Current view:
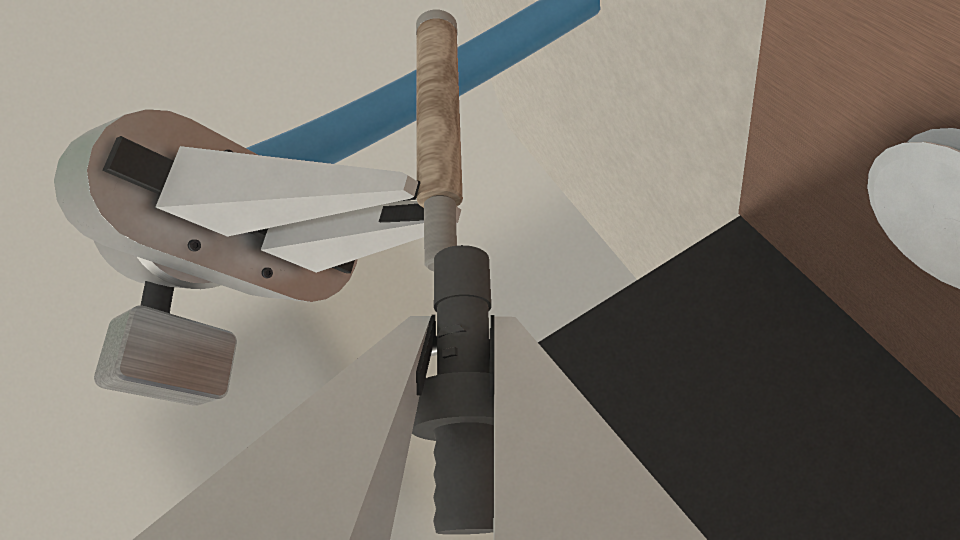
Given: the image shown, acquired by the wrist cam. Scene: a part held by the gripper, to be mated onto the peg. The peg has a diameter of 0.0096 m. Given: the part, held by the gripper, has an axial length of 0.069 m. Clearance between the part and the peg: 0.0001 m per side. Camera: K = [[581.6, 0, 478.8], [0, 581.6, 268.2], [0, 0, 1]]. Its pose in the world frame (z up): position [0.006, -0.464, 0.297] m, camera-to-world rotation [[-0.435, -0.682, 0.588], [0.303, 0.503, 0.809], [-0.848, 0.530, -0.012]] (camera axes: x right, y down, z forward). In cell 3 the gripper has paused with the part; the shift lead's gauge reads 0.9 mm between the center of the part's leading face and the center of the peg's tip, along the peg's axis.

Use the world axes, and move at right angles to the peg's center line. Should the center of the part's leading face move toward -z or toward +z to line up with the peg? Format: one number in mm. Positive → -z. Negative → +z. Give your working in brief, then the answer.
Move to the right ≈ -5.9 mm, along [-0.39, 0.33, -0.86]
Move away from the viewer ≈ 7.5 mm, along [0.29, 0.93, 0.22]
z: -5.9 × -0.86 + 7.5 × 0.22 = 6.7 mm
Answer: -6.7

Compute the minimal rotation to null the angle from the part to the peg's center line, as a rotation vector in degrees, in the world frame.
[-2, 1, -5]

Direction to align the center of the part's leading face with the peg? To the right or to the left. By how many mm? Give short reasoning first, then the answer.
Leading end at (461, 258), peg at (441, 267)
Gap along the axis ≈ 0.9 mm
Pushed straight on, it lands at (461, 255)
Its miss has a component of 20.7 px to the right
Scale that way ≈ 3.53 px/mm
Offset = 20.7 / 3.53 = 5.9 mm
Answer: left, 5.9 mm

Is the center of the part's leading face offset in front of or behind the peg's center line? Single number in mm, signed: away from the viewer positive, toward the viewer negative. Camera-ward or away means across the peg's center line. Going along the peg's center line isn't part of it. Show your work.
Leading end at (461, 258), peg at (441, 267)
Gap along the axis ≈ 0.9 mm
Pushed straight on, it lands at (461, 255)
Its miss has a component of 10.6 px toward the viewer
Scale that way ≈ 1.41 px/mm
Offset = 10.6 / 1.41 = 7.5 mm
Answer: -7.5

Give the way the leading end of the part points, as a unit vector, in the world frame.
[0.89, -0.07, -0.44]

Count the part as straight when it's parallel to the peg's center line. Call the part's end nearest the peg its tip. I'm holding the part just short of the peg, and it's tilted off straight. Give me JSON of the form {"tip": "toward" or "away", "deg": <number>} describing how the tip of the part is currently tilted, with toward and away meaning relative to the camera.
{"tip": "away", "deg": 6}
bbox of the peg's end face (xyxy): [427, 261, 454, 272]
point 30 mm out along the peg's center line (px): (442, 369)
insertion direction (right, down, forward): [-0.04, -0.92, 0.39]
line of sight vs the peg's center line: 67°
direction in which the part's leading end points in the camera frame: [-0.03, -0.88, 0.48]
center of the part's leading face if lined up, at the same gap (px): (441, 269)
